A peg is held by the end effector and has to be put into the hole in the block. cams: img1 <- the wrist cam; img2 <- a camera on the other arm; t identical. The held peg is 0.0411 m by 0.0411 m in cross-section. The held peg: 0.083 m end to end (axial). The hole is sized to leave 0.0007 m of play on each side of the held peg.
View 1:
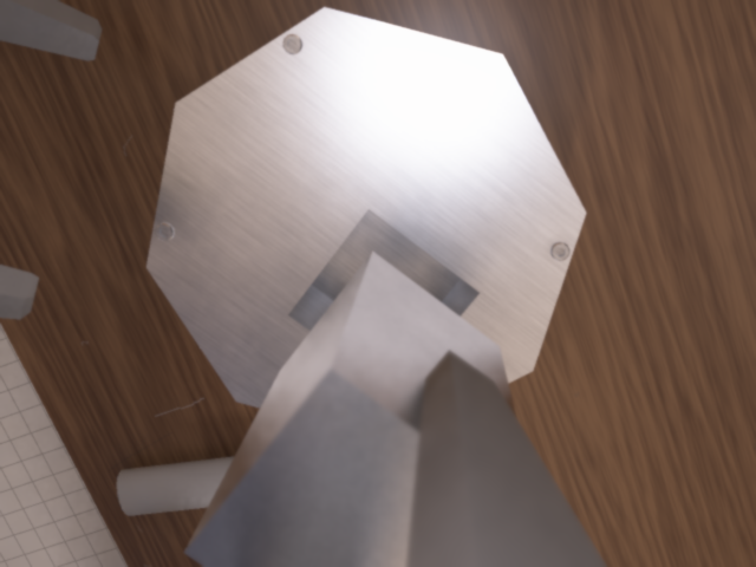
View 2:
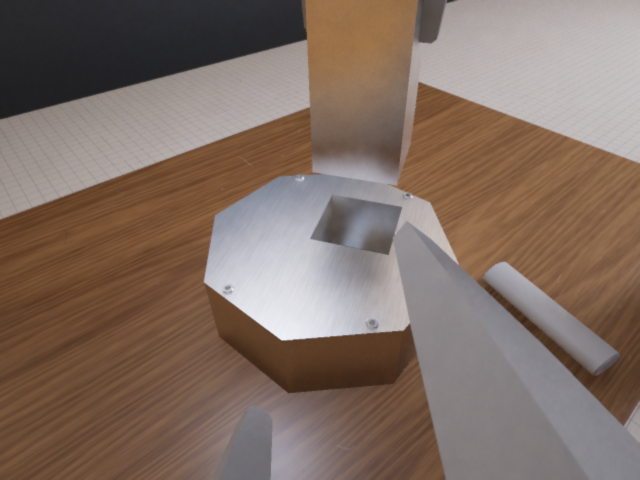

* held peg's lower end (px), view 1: (388, 358)
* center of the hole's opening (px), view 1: (382, 304)
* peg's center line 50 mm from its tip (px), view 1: (373, 444)
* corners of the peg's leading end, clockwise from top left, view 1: (372, 251), (499, 346), (403, 458), (280, 370)
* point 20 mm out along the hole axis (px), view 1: (378, 324)
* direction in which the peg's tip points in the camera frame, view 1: [0.07, -0.25, 0.96]
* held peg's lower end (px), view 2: (363, 156)
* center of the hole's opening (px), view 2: (358, 222)
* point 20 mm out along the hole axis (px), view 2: (359, 192)
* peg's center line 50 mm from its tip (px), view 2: (368, 55)
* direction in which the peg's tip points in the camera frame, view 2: [0.01, 0.76, 0.65]
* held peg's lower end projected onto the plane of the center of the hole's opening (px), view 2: (360, 216)
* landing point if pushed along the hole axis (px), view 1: (395, 313)

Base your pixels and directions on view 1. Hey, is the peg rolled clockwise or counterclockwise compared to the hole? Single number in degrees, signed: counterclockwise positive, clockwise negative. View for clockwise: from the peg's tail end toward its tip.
0

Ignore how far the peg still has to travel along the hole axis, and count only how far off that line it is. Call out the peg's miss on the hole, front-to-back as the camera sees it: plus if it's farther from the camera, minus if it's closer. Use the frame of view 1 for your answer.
+2.2 mm

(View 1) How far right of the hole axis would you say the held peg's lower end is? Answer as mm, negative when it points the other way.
4.6

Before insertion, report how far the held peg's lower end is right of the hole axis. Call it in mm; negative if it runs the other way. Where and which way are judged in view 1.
4.6
